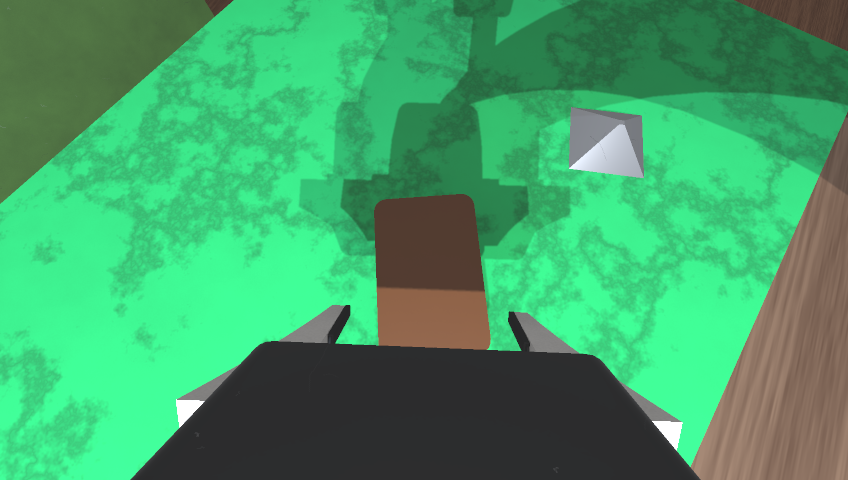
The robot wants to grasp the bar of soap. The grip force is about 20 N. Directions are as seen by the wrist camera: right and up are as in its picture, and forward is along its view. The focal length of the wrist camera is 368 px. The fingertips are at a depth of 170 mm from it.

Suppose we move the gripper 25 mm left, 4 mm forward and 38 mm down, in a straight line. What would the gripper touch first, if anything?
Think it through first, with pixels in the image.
Path of the gripper's tip: (429, 313) to (377, 391)
Height above the table: 57 mm to 42 mm
Nothing is in the way.
Answer: Nothing

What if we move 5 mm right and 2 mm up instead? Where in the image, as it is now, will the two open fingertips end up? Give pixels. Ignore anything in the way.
(360, 305) and (518, 311)

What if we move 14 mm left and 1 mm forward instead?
(320, 309) and (477, 315)
